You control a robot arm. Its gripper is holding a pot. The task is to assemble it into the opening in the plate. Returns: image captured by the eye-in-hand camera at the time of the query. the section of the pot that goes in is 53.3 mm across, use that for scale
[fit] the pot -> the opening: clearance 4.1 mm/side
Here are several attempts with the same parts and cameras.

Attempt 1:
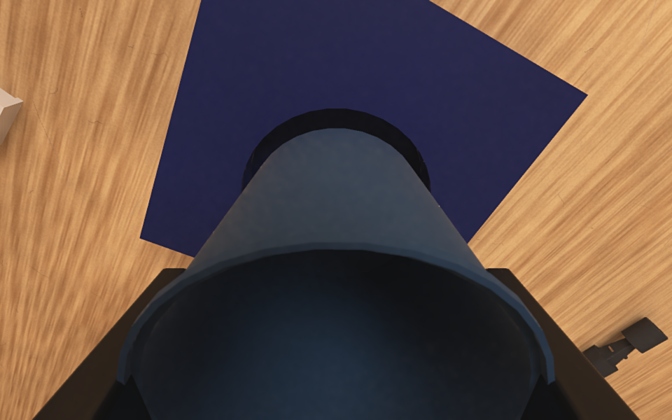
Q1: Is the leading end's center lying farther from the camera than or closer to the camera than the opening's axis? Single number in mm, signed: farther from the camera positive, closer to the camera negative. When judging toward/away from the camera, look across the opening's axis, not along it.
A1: 0.0

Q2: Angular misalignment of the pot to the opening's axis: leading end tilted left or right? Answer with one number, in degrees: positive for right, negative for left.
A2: 0

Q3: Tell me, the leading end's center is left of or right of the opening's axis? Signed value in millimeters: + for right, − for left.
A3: 0.0

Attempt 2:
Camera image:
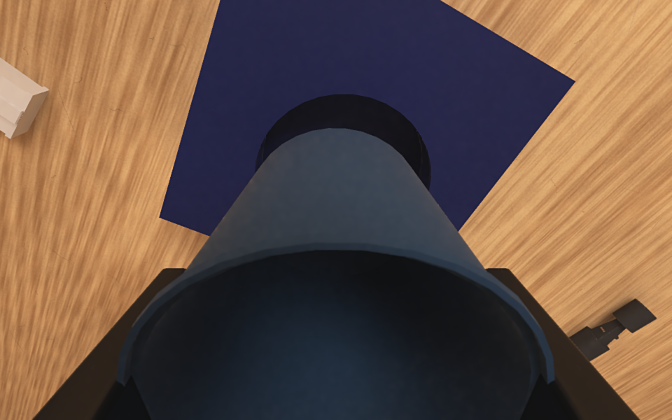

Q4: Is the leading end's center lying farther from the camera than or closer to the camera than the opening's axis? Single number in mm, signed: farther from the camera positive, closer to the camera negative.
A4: +1.4

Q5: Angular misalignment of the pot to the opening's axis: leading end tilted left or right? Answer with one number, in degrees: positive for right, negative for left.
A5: 0

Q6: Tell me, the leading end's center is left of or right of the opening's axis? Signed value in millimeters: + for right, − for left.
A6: -2.6

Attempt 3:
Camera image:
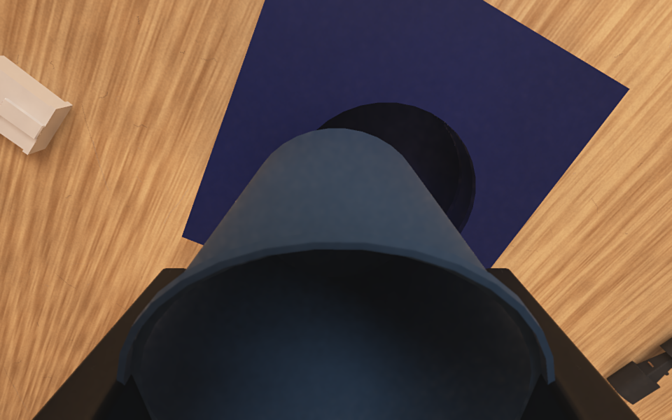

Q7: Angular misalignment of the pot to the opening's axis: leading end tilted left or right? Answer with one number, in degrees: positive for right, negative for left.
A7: +1

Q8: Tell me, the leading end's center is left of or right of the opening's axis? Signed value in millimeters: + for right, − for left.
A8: -14.9
